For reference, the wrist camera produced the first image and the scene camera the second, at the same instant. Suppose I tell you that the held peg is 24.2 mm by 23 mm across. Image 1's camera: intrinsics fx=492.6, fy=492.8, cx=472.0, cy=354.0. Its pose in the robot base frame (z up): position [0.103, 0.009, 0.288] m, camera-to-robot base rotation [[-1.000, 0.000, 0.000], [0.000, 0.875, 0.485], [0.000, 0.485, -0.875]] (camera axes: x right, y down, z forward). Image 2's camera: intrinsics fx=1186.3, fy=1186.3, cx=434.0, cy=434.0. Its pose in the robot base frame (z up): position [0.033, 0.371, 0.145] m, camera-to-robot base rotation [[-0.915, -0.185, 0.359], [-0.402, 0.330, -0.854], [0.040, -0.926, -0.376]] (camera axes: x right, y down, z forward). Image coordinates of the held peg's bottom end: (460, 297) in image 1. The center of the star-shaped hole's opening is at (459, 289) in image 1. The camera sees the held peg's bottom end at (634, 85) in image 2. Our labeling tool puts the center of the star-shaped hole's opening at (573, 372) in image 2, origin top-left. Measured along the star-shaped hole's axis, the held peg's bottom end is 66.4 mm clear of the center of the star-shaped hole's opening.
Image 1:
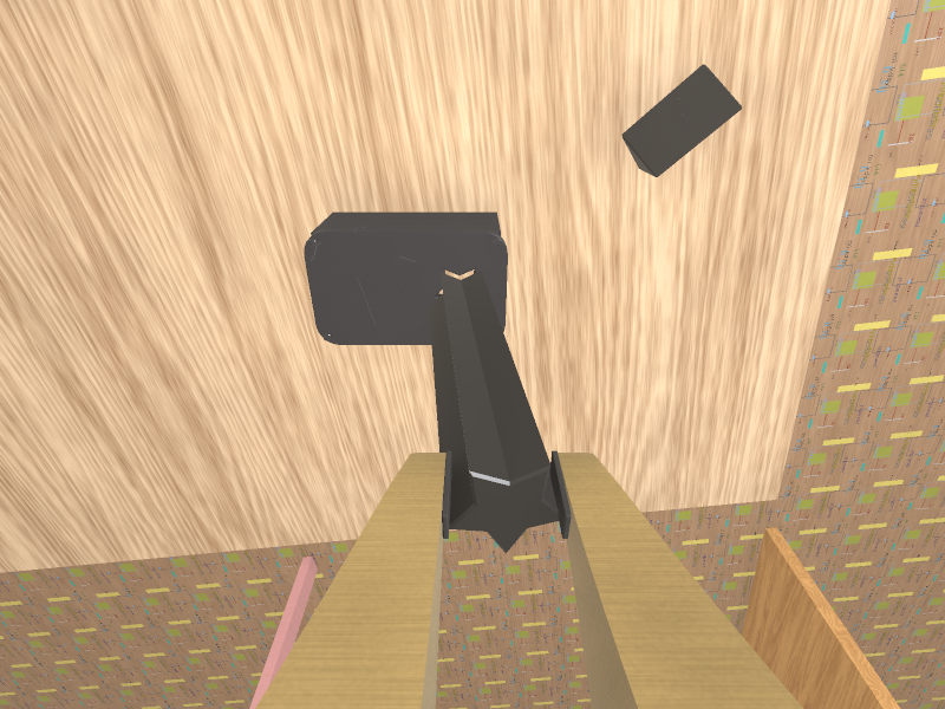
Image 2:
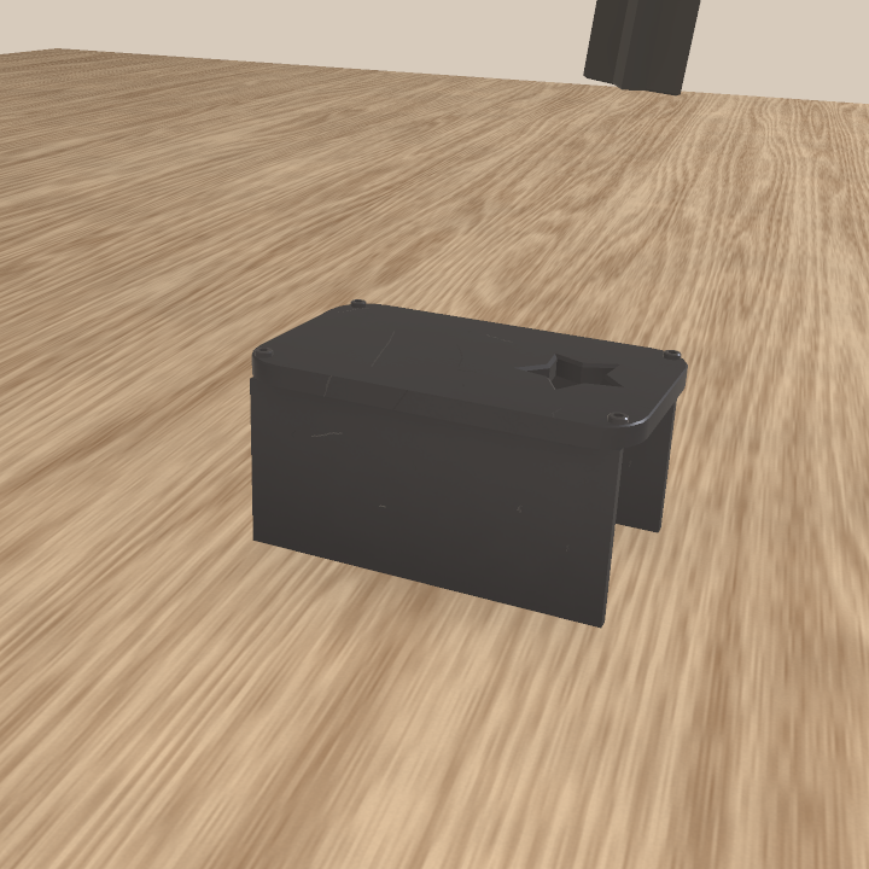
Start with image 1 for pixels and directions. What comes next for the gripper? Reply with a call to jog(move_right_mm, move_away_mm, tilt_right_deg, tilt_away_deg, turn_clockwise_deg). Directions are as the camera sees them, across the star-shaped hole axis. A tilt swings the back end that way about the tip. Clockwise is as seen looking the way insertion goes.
jog(-0.8, 23.3, -6, 0, 0)
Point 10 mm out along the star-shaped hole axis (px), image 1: (459, 297)
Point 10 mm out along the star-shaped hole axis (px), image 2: (576, 333)
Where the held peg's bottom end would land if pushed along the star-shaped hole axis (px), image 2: (608, 348)
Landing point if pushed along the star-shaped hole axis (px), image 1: (463, 245)

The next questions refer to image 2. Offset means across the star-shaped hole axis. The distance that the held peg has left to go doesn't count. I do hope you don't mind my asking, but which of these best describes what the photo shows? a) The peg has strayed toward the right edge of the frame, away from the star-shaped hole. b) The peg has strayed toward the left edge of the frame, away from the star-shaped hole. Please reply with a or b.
a
